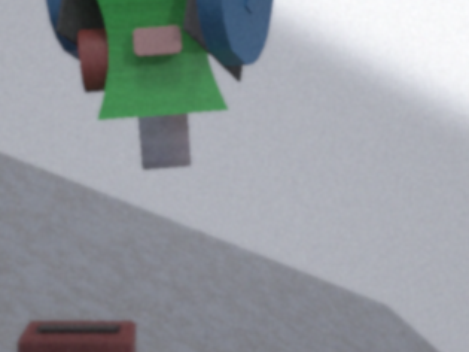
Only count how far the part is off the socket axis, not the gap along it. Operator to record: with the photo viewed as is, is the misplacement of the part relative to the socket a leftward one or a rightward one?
Rightward
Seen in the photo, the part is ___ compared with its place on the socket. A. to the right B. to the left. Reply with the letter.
A
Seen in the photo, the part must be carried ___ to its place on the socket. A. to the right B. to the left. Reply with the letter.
B
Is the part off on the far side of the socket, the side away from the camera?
Yes
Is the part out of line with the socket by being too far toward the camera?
No
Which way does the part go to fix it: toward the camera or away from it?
Toward the camera, 41 mm.
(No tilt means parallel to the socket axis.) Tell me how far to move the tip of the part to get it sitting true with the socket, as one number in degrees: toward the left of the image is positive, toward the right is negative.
4°
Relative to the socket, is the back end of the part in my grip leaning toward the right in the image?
No
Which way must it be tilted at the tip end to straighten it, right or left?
left
